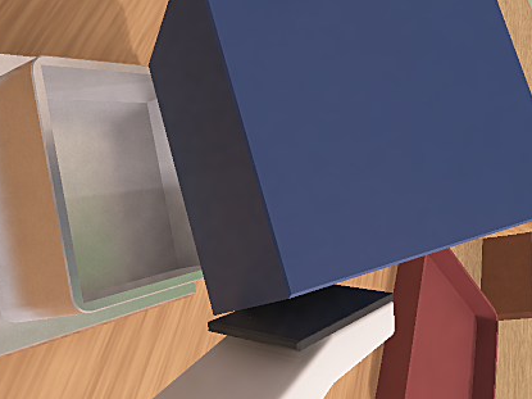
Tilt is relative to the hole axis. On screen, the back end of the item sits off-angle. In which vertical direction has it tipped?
Up

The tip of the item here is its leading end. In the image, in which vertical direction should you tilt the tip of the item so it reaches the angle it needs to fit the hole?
Up

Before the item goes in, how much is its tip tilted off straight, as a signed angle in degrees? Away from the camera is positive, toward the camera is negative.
+31°

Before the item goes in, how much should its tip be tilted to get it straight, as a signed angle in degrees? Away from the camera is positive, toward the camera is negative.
-31°

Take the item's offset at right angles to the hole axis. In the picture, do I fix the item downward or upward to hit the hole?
Fix it upward in the picture.
